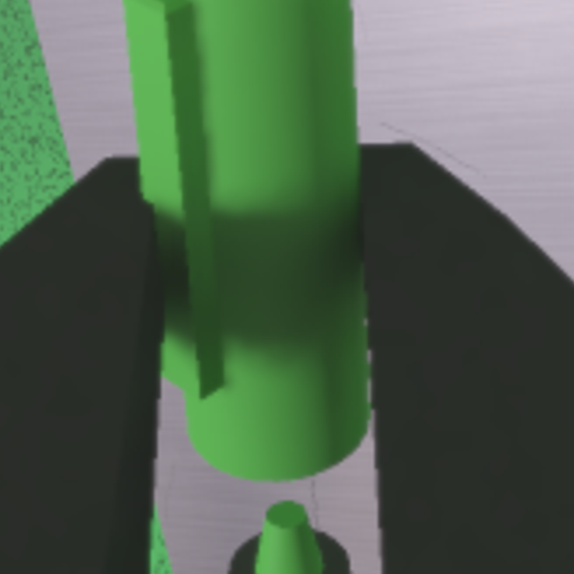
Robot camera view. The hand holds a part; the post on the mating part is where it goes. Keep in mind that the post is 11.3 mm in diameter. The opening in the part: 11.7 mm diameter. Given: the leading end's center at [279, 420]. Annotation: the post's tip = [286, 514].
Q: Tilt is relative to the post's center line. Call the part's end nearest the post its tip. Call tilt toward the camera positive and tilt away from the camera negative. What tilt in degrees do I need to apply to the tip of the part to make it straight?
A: +3.4°

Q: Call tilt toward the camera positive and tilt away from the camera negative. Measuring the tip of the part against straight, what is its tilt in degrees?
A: -3.4°

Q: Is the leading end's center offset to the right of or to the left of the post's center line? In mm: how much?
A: 0 mm

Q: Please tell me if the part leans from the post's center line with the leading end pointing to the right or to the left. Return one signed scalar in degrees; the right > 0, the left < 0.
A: +0.5
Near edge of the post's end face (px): [286, 527]
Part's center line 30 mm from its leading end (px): [256, 102]
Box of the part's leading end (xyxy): [188, 362, 370, 484]
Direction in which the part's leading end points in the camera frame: [0.04, 0.89, 0.45]
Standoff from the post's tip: 9 mm
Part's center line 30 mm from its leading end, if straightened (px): [259, 90]
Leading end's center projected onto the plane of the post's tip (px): [284, 515]
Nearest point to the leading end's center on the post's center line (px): [280, 419]
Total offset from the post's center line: 0 mm
